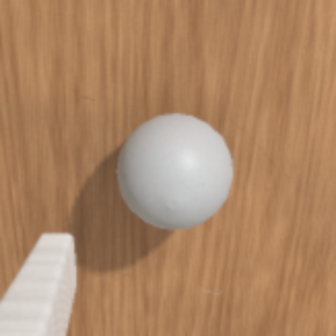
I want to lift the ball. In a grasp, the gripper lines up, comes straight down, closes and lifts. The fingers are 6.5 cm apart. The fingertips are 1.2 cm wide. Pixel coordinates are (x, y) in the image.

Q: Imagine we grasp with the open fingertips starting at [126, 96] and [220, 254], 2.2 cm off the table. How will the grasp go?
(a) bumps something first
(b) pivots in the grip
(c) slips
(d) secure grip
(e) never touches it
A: d
